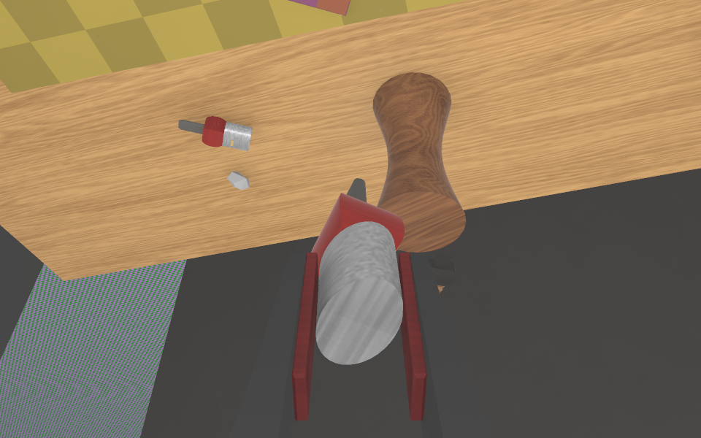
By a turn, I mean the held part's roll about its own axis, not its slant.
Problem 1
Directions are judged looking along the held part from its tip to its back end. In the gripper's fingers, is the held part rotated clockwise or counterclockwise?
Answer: Counterclockwise
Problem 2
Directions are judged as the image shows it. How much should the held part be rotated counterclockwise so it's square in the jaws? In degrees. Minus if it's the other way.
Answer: +25
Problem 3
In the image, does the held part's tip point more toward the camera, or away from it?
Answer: Away
